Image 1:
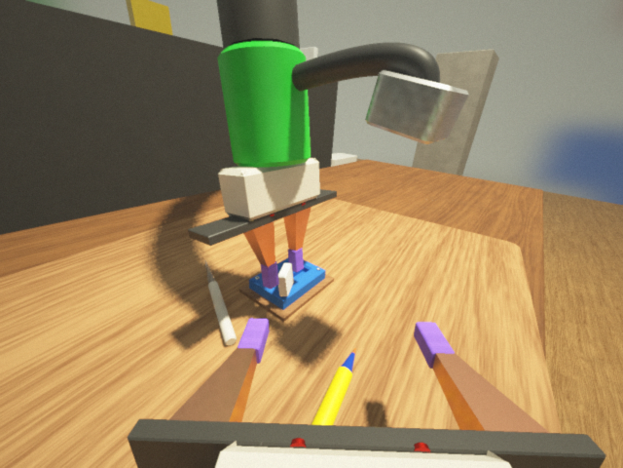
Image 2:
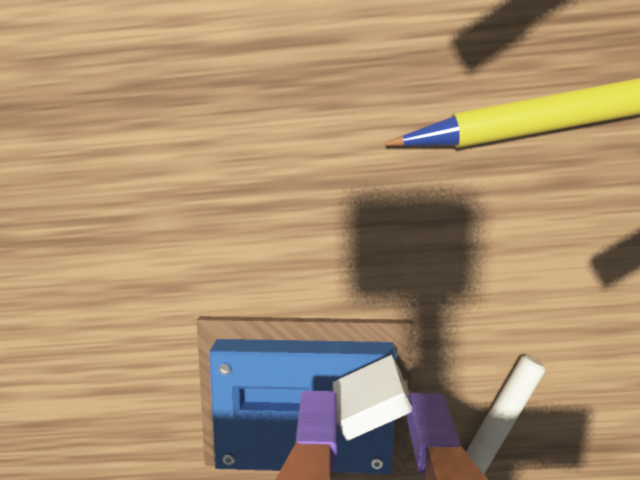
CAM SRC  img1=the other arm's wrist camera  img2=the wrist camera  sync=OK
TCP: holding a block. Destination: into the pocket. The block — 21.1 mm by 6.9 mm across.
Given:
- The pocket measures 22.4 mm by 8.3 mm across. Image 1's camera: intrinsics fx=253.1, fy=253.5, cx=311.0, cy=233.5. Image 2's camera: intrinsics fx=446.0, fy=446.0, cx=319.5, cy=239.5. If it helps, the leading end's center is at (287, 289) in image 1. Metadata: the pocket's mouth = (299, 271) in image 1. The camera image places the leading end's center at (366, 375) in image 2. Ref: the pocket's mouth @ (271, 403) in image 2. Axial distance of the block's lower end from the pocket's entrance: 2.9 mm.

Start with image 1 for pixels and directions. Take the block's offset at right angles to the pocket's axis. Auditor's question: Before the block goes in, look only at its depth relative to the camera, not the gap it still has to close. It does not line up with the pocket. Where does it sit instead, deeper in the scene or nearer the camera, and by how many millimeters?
Nearer the camera, 32 mm
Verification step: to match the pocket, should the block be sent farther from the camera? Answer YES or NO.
YES
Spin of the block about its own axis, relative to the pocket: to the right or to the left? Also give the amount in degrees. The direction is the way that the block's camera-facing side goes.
right, 28°
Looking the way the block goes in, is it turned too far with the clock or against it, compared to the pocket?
Against it
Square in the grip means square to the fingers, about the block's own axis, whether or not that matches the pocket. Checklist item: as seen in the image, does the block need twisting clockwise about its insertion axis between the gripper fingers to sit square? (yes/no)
Yes
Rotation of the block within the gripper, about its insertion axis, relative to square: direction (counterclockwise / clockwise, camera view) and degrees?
counterclockwise, 28°
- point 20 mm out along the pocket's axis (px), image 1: (300, 254)
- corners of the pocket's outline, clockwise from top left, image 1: (288, 274), (303, 265), (309, 268), (295, 277)
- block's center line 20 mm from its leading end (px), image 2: (375, 417)
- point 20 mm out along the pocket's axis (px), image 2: (261, 441)
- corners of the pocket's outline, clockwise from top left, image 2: (237, 391), (304, 392), (304, 414), (238, 413)
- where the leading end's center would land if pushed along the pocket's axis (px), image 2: (365, 370)
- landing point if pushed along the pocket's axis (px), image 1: (287, 291)
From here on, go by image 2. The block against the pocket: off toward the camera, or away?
toward the camera
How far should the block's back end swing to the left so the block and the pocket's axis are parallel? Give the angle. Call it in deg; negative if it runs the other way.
4
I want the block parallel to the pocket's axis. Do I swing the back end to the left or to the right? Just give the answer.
left
